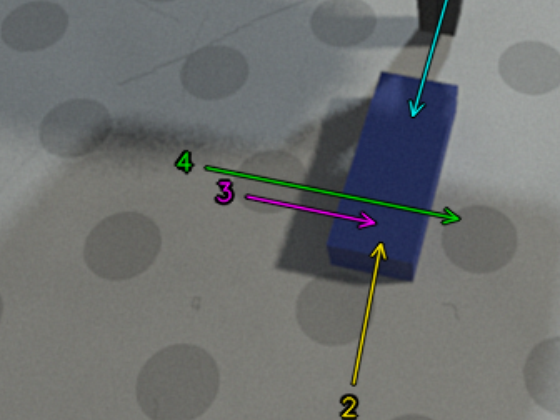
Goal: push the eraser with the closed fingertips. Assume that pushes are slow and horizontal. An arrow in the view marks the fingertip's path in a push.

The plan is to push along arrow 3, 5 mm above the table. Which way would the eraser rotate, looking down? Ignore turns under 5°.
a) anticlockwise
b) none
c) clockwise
a
